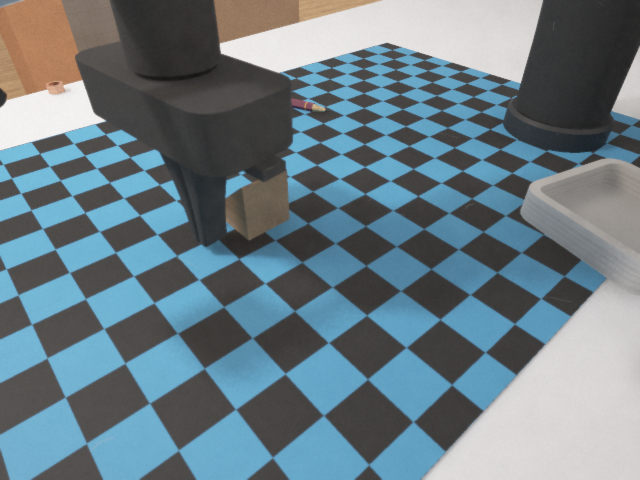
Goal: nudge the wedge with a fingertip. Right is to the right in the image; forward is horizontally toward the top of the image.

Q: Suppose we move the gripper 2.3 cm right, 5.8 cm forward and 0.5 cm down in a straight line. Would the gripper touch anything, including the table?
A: Yes
